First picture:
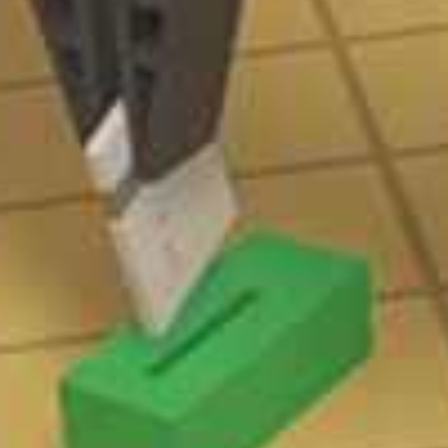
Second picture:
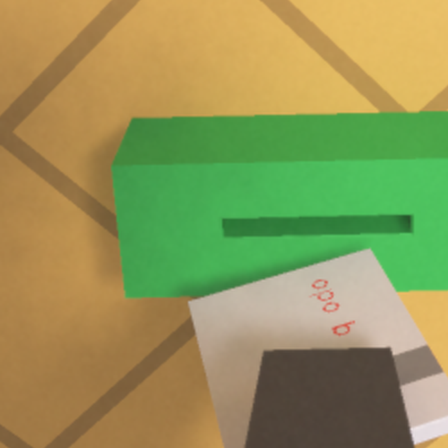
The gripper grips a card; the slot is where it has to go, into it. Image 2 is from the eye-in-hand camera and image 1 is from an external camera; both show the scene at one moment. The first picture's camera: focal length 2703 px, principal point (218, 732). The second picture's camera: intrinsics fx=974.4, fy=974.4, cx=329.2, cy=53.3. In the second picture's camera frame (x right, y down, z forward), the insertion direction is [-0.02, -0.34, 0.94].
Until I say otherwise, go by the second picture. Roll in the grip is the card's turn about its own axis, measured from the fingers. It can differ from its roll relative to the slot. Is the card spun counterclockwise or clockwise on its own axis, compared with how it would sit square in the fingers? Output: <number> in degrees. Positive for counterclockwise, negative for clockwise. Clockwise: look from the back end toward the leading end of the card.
+8
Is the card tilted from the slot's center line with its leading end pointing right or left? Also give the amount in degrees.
15° left
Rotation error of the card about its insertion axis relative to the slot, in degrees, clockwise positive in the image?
-8
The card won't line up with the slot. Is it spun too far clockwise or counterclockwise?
It's spun 8° too far counterclockwise.
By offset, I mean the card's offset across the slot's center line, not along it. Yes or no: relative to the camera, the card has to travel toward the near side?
Yes
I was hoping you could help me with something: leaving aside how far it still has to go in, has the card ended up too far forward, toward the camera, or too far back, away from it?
back
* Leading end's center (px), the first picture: (192, 274)
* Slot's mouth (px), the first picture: (203, 330)
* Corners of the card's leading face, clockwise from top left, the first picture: (224, 212), (237, 215), (160, 338), (146, 335)
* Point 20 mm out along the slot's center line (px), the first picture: (191, 197)
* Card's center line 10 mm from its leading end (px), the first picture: (175, 219)
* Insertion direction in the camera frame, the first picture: [0.07, 0.76, 0.64]
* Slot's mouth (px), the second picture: (316, 227)
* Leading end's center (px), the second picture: (281, 280)
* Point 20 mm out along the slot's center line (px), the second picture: (317, 319)
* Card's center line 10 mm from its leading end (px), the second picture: (300, 326)
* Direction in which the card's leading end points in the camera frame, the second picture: [-0.27, -0.33, 0.90]
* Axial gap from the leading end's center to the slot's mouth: 4.9 mm
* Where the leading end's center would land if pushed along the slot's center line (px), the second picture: (283, 259)
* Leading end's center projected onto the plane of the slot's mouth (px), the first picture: (195, 305)
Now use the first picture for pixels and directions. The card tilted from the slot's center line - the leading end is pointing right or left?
Right
